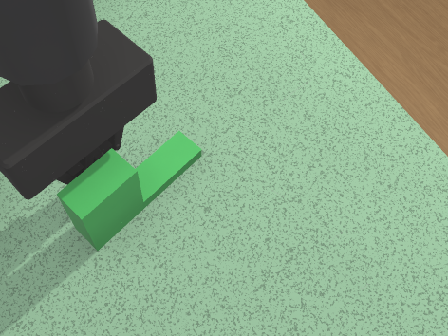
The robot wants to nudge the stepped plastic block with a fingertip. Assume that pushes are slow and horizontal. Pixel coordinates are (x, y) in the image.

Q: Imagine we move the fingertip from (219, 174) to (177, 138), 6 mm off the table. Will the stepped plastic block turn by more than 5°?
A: Yes.
